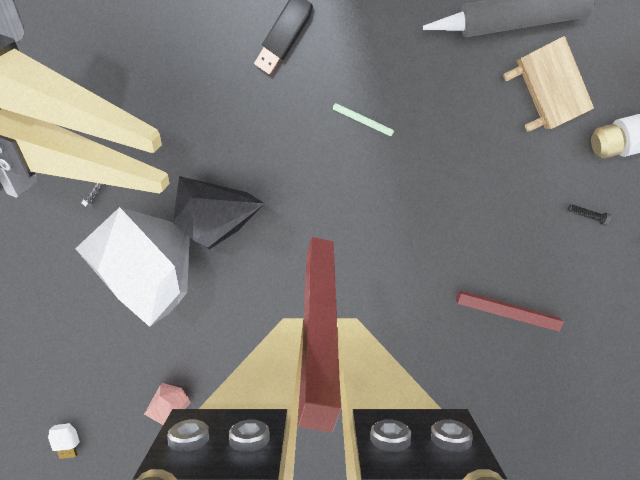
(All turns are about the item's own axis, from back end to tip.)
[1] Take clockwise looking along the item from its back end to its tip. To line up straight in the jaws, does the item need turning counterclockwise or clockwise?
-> Counterclockwise
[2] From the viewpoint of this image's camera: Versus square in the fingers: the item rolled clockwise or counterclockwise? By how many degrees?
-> 13° clockwise
